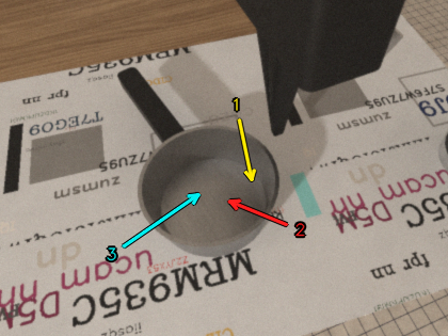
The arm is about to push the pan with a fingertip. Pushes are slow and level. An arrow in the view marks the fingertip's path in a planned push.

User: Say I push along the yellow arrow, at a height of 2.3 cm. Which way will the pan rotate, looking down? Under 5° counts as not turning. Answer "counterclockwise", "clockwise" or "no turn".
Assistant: clockwise
